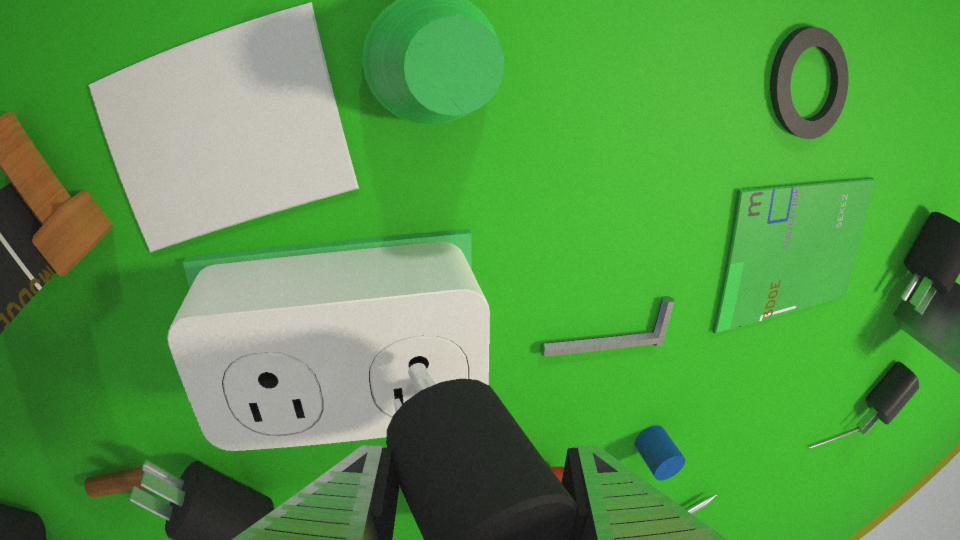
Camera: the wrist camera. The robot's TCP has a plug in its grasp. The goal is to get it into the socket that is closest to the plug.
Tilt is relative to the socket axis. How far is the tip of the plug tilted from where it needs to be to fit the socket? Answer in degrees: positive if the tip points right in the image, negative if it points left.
-11°
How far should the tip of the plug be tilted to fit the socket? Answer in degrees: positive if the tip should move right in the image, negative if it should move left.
+11°
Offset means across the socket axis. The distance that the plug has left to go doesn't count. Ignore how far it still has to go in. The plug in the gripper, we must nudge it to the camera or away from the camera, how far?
Away from the camera, 3.9 mm.
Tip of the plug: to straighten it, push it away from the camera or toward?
Away
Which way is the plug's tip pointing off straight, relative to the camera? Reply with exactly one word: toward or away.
toward
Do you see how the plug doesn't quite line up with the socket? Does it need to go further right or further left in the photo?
It needs to go further right.
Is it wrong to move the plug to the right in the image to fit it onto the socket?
No
